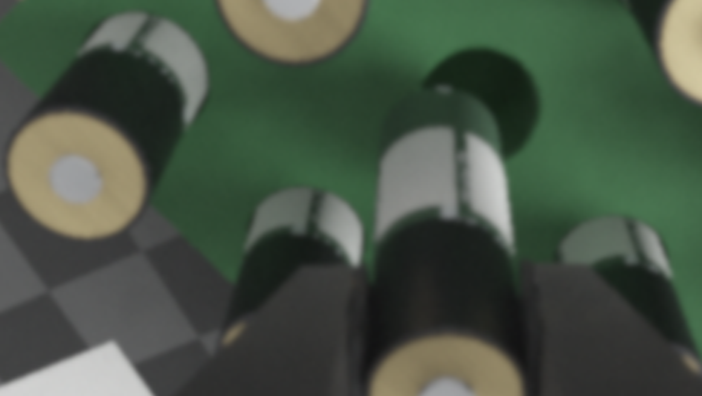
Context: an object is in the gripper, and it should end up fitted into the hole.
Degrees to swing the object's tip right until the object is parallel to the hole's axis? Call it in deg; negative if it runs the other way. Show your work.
Tip at (438, 142)
50 mm back along its center line: (443, 305)
If it were straight, that would be at (440, 278)
The difference has a component of 1.4 px right
At about 7.16 px/mm, that's 1.4 / 7.16 = 0.2 mm
Its back end leans asin(0.2 / 50) = 0° that way
=> 0

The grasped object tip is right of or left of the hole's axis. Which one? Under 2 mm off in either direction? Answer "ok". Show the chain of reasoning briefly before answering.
Tip at (438, 142), hole at (477, 108)
Gap along the axis ≈ 8.2 mm
Pushed straight in, it lands at (438, 125)
Its miss has a component of 39.6 px left
Scale that way ≈ 5.51 px/mm
Offset = 39.6 / 5.51 = 7.2 mm
=> left

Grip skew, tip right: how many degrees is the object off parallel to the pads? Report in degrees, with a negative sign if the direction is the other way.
-1

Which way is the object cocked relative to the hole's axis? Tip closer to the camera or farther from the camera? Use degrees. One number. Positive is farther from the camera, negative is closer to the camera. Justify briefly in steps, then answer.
If it were straight, the object would be seen about 22° from end-on
It's seen about 27° from end-on
Its back end leans 27 - 22 = 5° farther from the camera, so its tip points closer to the camera
=> -5

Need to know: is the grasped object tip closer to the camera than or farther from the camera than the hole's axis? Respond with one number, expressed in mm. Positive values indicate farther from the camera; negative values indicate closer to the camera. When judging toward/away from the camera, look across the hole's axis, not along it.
2.8
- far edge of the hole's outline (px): (479, 164)
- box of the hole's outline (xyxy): [417, 48, 537, 164]
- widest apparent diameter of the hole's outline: 121 px
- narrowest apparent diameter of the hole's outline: 115 px
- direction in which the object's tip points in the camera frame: [-0.02, -0.61, 0.79]
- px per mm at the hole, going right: 5.5
